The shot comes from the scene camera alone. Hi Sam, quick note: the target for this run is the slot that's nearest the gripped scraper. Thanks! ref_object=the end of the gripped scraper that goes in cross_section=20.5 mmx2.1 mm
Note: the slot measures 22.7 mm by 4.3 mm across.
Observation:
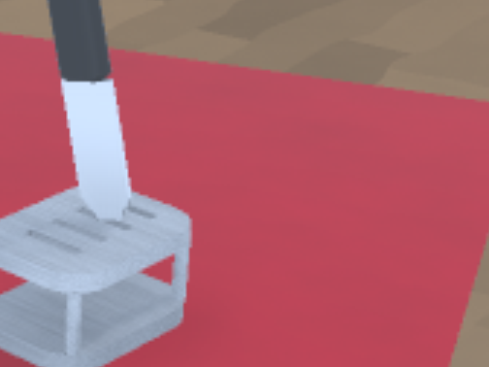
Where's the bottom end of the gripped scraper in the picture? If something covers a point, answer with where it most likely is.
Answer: (109, 219)
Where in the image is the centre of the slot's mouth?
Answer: (104, 218)
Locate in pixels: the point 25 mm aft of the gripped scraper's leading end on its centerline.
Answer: (98, 149)
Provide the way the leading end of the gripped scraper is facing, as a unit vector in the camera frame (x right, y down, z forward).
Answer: [0.20, 0.94, 0.28]
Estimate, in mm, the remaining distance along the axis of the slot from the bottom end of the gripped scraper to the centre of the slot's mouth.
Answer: 1.2 mm
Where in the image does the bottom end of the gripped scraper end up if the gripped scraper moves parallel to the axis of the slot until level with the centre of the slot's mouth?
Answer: (109, 222)
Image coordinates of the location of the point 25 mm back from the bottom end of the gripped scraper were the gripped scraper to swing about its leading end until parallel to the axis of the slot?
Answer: (114, 152)
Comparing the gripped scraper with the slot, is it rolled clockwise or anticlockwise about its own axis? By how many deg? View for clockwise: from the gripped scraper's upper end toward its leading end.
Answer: 2 deg anticlockwise
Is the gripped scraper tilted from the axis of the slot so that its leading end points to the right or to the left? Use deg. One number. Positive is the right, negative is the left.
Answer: 12
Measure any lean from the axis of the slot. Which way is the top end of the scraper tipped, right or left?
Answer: It's tipped left.
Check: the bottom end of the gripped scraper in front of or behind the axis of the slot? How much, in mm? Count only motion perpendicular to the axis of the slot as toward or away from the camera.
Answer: Can't tell exactly from this view: probably between 9.0 mm in front and 2.0 mm behind. A closer look or another angle would help.
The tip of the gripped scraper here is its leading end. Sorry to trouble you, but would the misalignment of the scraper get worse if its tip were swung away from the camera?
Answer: No
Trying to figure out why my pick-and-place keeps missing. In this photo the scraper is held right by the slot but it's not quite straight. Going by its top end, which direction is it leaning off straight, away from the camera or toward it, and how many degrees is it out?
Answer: Away from the camera, 7°
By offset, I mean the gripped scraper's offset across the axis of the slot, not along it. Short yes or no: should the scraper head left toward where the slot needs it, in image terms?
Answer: Yes
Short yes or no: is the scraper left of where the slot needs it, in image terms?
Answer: No
